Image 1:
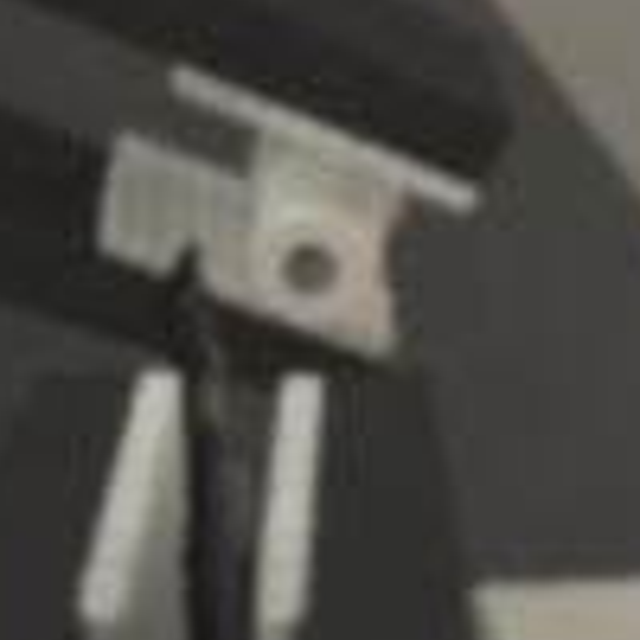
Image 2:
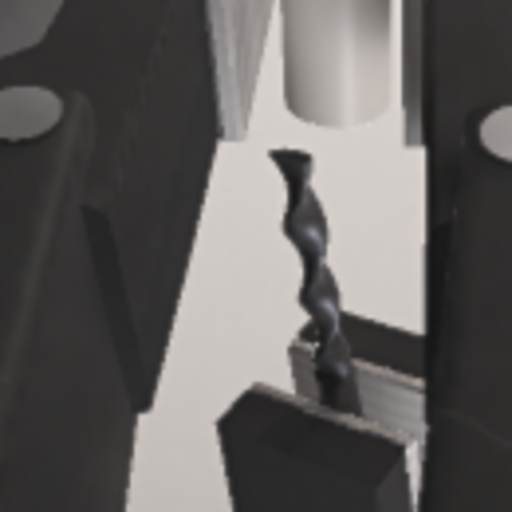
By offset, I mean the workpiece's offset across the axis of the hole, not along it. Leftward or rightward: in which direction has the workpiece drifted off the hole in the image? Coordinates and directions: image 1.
Leftward

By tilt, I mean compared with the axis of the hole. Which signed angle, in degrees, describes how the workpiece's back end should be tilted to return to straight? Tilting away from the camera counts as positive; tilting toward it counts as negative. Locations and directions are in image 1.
+3°

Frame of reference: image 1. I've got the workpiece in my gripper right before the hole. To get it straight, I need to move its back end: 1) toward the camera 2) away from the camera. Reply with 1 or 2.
2

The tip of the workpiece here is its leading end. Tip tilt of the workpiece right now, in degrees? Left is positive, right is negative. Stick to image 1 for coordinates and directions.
+10°
